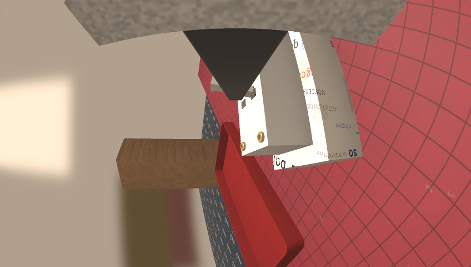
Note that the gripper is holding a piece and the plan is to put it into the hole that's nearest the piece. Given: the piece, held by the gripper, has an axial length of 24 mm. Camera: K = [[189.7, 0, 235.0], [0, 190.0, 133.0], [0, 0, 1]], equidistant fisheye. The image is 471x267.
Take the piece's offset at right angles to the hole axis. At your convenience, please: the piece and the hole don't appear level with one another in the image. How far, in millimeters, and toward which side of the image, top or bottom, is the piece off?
Toward the top, 1.1 mm
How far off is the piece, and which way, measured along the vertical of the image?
1.1 mm toward the top
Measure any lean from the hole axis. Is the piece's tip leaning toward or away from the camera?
It's leaning toward the camera.
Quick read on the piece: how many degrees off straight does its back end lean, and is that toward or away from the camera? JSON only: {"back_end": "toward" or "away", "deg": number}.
{"back_end": "away", "deg": 17}
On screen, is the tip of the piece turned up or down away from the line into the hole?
down
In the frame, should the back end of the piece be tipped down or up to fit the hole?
down
